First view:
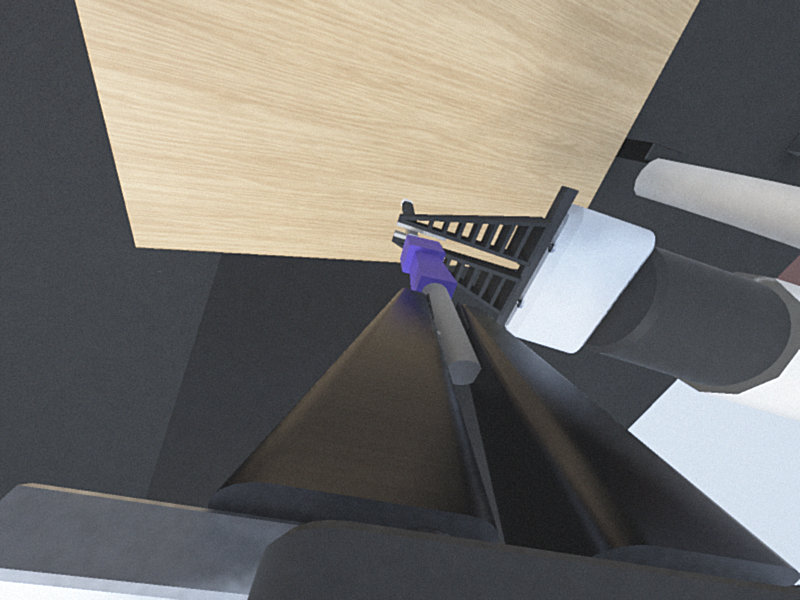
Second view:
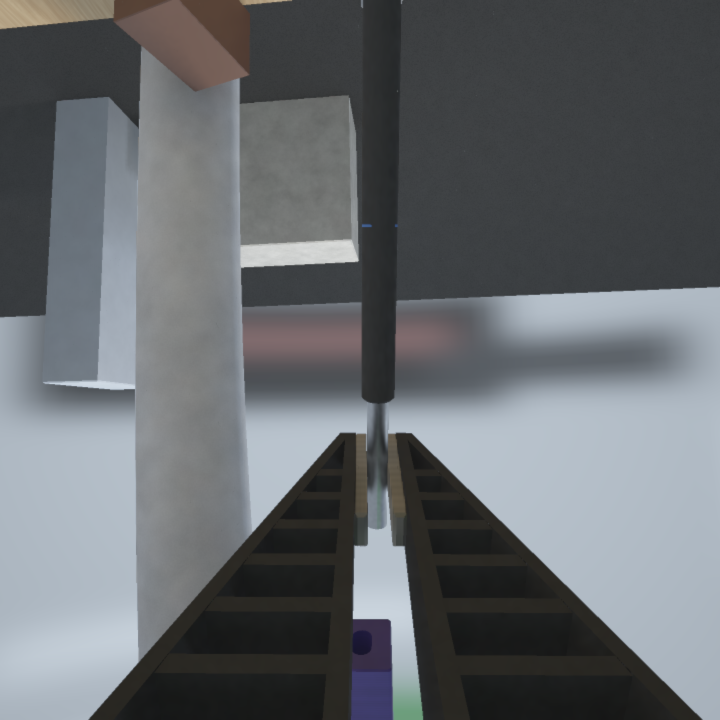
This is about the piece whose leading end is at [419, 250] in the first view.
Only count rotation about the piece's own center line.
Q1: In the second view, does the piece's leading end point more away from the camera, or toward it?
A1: Toward
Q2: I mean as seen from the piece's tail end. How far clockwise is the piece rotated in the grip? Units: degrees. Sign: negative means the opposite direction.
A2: -2
